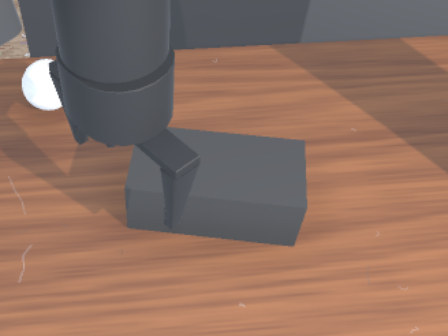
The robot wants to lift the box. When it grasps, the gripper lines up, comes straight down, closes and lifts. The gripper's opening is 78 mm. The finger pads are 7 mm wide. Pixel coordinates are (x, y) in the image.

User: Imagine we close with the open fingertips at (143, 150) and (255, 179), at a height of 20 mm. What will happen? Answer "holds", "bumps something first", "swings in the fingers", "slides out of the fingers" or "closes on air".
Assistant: bumps something first
